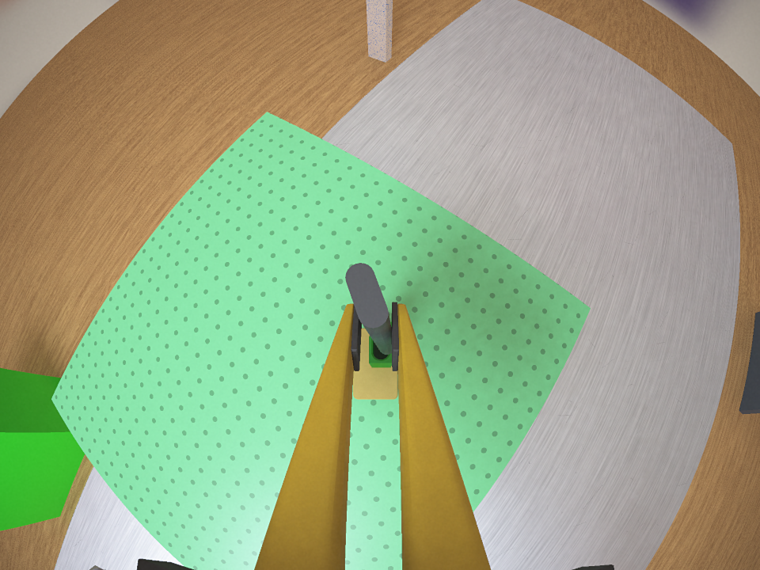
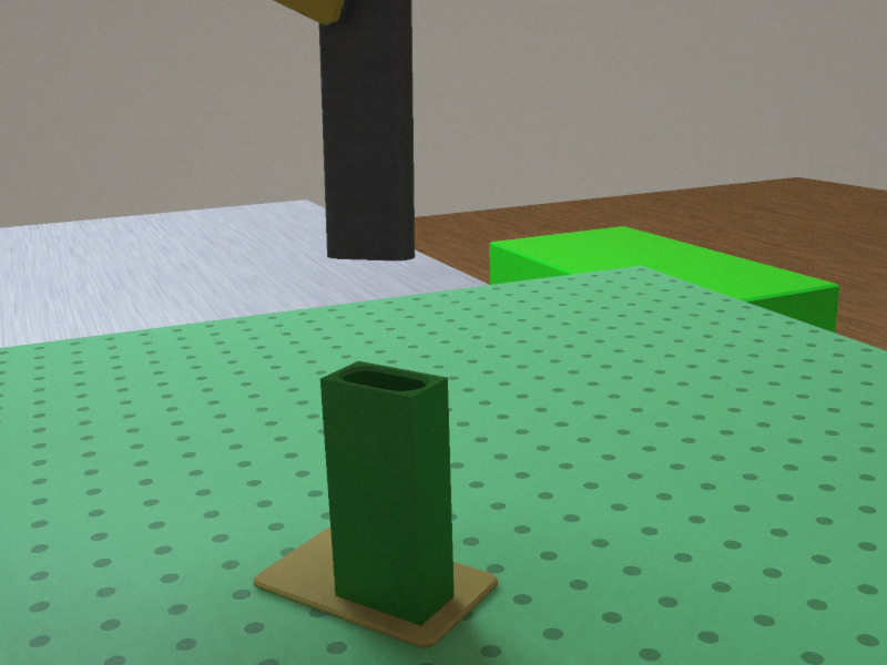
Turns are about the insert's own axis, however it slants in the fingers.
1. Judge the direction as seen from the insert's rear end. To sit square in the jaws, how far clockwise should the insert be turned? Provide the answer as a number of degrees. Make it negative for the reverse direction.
+20.1
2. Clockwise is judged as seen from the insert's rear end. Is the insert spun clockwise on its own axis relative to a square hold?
no
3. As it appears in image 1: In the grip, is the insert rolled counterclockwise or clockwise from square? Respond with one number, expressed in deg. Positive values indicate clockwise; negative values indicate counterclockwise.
-20.1
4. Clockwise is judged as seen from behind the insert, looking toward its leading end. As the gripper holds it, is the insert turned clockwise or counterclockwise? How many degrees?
20.1° counterclockwise
